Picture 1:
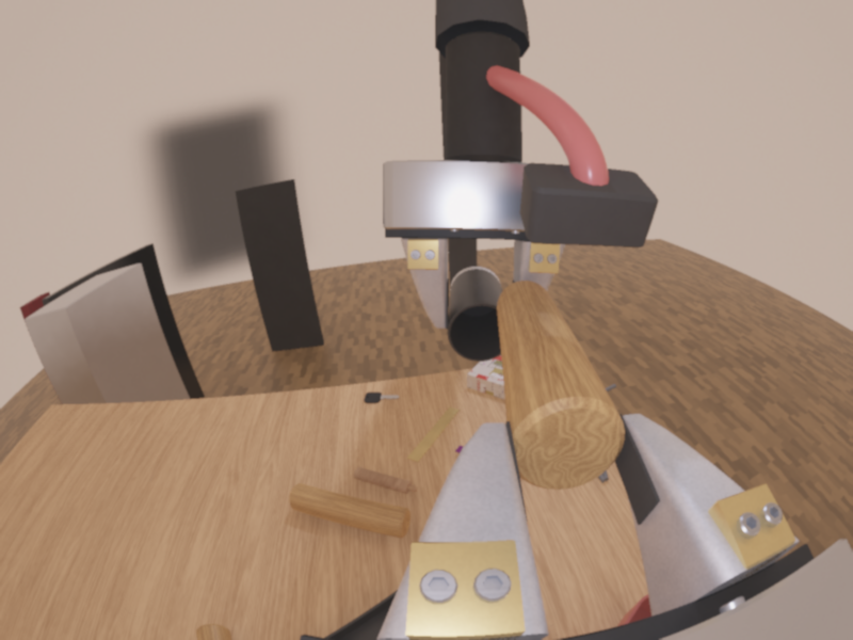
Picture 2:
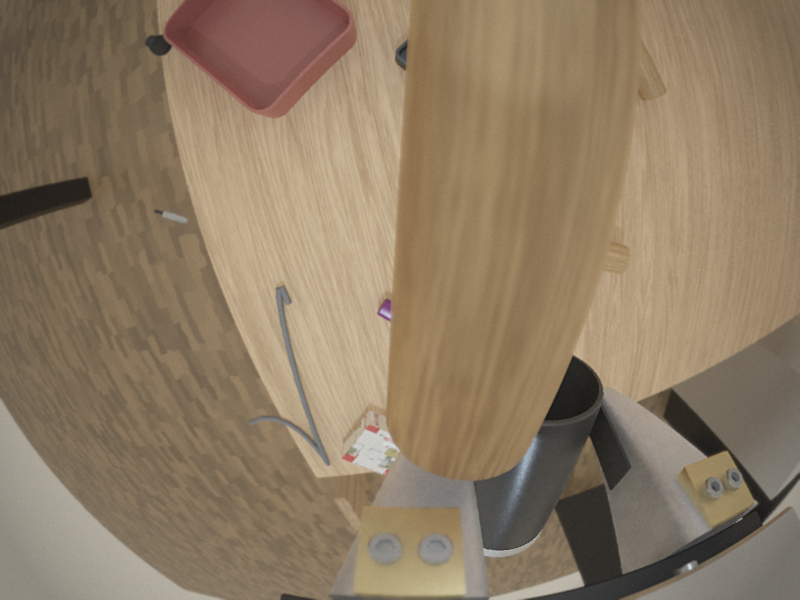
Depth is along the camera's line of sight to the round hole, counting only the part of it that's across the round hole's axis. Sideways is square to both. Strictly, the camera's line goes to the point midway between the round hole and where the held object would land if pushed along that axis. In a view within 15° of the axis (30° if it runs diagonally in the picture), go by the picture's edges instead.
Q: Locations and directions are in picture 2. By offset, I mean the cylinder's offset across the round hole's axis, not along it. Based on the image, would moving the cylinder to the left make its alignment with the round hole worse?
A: Yes
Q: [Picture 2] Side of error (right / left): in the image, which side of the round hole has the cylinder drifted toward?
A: Left
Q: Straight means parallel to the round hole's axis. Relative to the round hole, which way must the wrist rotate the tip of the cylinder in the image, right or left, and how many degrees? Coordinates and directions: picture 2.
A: Right, 6.2 degrees
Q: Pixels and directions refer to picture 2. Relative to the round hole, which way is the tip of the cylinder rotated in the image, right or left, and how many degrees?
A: Left, 6.2 degrees
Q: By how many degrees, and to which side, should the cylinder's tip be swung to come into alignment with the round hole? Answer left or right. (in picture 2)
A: 6.2 degrees, right
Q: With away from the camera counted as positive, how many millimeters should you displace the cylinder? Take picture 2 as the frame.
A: 26.7 mm
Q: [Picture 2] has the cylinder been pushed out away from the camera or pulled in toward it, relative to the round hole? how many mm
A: pulled in toward the camera, 26.7 mm
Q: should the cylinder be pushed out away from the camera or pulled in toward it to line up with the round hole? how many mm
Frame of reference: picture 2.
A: pushed out away from the camera, 26.7 mm
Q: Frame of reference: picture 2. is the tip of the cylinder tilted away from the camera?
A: yes
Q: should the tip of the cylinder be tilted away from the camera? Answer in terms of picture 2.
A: no
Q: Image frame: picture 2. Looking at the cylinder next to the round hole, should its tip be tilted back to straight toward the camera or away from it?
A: Its tip should be tilted back toward the camera.
